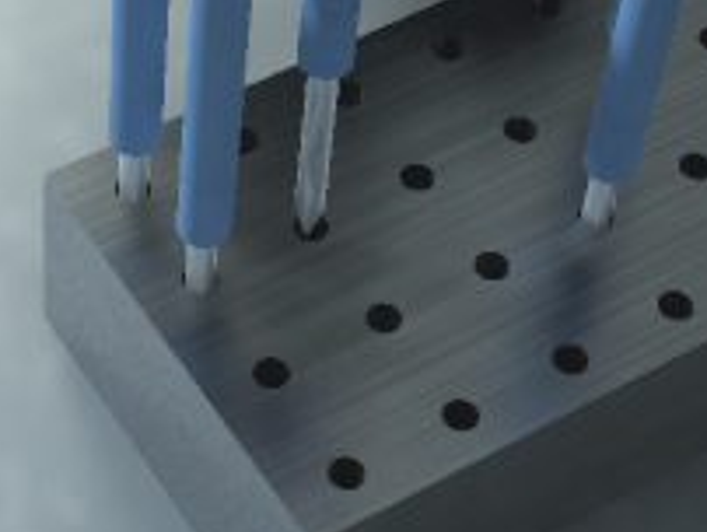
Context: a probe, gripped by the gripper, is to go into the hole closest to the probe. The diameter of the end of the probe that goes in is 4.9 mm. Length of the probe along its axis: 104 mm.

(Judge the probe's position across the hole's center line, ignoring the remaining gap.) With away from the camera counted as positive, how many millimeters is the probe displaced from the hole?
-2.6 mm

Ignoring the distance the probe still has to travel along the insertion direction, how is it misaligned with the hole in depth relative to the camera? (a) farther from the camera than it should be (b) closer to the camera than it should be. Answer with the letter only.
b

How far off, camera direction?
2.6 mm too close to the camera.

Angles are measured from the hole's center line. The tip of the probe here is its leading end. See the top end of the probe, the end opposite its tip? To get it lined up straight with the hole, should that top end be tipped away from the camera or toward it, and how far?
Toward the camera, 3 degrees.

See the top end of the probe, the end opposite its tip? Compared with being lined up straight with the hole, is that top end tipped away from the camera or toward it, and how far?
Away from the camera, 3 degrees.
